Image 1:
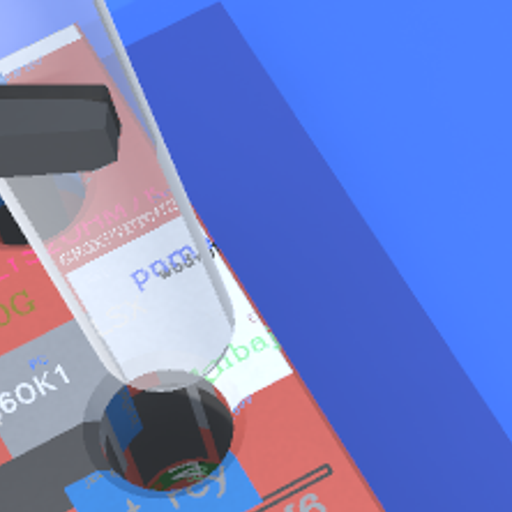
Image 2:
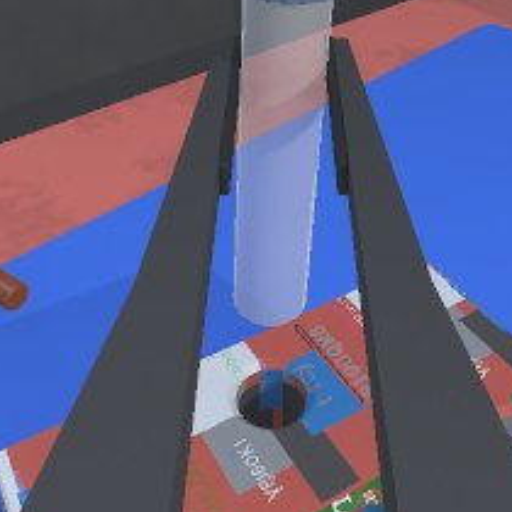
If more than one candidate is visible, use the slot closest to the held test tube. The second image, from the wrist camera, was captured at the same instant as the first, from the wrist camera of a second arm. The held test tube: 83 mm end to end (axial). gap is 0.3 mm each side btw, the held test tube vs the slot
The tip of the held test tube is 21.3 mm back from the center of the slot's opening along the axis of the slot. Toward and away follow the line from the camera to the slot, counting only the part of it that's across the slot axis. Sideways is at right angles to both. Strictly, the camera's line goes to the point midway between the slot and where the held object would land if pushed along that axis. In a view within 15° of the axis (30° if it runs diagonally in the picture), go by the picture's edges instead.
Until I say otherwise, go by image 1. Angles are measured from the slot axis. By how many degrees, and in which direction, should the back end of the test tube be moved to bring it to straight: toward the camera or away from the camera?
2°, away from the camera

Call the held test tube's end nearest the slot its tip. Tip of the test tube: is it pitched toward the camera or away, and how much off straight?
Away, 2°

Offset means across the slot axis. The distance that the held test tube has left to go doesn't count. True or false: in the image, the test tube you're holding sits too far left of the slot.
False

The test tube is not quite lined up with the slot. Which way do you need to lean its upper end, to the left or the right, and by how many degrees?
To the right, 4°

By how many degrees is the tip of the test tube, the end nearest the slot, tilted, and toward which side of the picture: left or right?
4° to the right
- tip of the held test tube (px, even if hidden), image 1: (166, 329)
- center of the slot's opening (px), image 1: (164, 423)
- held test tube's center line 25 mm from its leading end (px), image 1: (104, 208)
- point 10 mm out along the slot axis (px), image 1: (149, 382)
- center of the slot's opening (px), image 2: (271, 392)
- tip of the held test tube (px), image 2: (269, 300)
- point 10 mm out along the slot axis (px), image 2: (271, 356)
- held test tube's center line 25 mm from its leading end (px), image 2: (275, 203)
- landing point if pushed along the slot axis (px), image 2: (270, 378)
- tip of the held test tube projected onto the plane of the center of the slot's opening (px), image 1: (196, 420)
